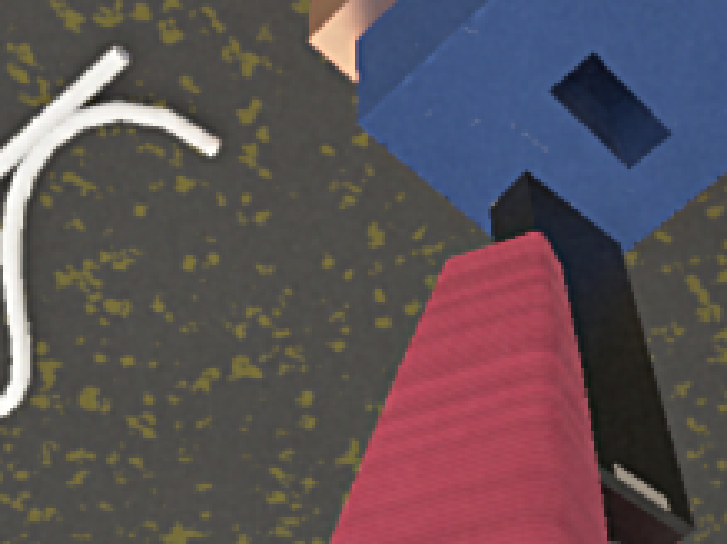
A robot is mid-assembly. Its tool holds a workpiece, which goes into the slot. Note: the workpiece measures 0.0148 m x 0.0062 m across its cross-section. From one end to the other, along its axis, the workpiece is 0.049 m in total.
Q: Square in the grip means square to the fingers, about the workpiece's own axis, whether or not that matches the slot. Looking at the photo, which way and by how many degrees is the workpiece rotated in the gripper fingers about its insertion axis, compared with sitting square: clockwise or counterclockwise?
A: counterclockwise, 23.8°
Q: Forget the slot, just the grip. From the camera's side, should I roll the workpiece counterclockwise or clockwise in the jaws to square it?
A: clockwise
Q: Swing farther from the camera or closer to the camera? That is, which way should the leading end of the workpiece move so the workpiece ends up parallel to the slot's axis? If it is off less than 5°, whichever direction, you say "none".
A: none
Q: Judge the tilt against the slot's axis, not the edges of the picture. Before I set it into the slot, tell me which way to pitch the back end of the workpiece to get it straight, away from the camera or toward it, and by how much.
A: Away from the camera by 3.7°
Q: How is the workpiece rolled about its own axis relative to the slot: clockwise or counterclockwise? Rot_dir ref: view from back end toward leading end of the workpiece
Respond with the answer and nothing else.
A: counterclockwise
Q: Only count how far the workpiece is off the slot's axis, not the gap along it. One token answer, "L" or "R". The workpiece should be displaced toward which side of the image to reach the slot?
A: R
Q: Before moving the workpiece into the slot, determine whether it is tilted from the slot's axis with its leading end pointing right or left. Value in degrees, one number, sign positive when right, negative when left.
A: 1.1
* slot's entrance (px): [611, 112]
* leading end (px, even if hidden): [555, 222]
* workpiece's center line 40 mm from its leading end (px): [597, 445]
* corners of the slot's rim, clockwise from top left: [548, 91], [593, 51], [672, 133], [629, 169]
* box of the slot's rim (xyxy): [548, 51, 672, 169]
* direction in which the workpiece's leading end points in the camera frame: [-0.09, -0.61, 0.79]
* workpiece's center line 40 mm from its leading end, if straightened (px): [612, 463]
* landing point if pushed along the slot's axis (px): [534, 136]
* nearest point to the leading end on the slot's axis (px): [640, 197]
